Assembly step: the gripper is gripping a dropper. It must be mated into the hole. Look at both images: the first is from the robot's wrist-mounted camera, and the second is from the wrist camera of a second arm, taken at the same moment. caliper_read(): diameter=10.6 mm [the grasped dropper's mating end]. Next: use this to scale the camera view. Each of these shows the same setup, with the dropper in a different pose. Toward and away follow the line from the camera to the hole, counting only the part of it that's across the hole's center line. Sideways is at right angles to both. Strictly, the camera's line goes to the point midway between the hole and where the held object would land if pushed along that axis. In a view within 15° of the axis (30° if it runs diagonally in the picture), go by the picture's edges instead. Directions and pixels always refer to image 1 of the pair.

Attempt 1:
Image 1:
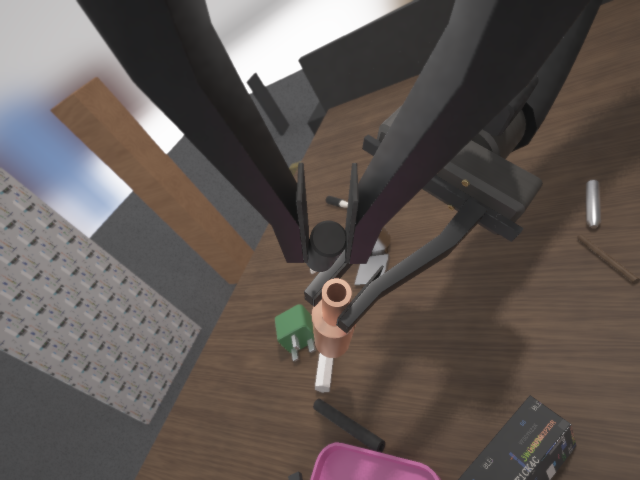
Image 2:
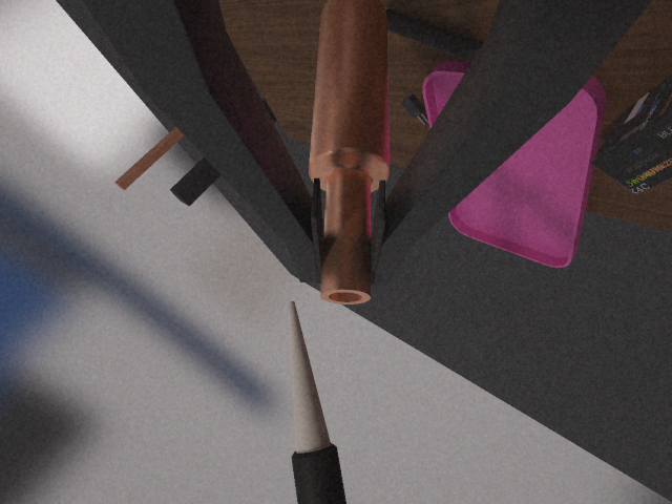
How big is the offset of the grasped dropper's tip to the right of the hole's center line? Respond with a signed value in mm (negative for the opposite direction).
-13.7
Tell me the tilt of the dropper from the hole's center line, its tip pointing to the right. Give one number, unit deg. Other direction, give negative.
-6
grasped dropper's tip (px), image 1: (312, 271)
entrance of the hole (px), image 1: (336, 292)
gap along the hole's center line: 2.2 mm

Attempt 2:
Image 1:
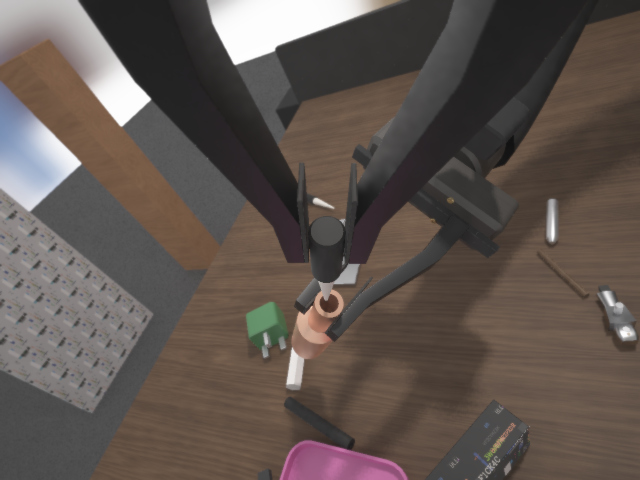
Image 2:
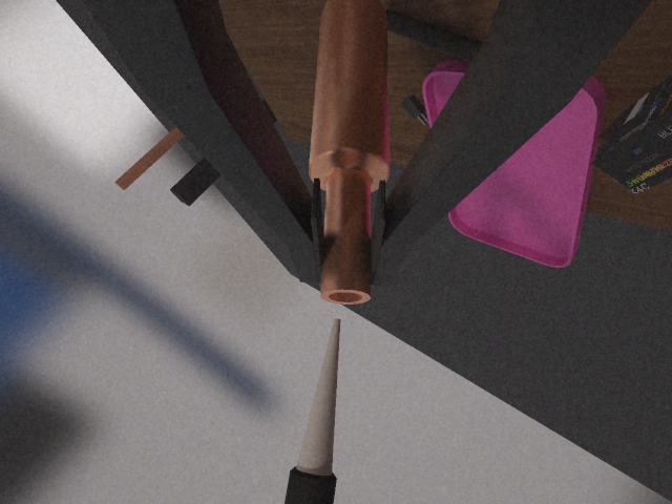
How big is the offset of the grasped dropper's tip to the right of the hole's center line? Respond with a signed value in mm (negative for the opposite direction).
-2.6
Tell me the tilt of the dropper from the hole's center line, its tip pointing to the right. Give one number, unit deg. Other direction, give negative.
7
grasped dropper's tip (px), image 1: (326, 298)
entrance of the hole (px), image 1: (329, 303)
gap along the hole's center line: 7.1 mm

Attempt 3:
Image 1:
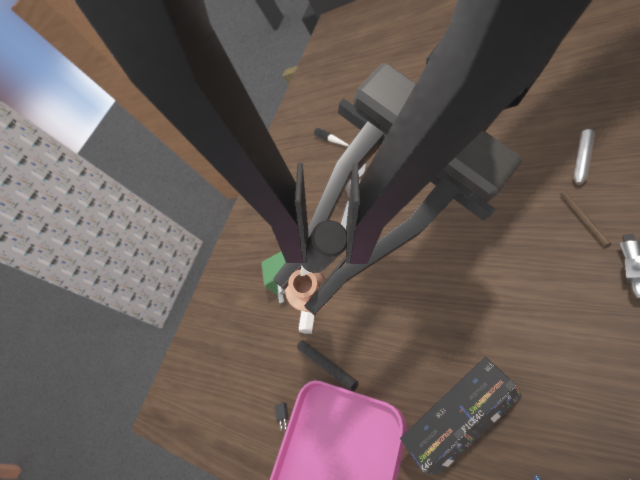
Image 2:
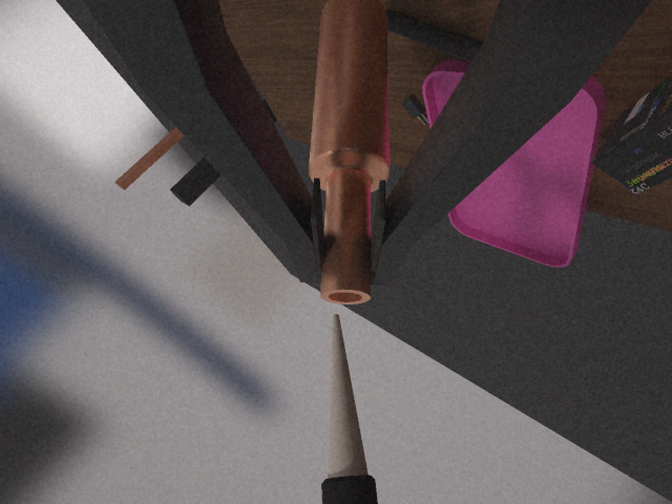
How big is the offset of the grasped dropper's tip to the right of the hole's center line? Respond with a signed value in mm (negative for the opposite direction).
0.1
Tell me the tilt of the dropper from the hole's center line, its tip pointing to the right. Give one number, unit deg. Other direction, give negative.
-11
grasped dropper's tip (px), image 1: (302, 274)
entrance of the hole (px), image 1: (302, 283)
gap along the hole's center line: 7.2 mm
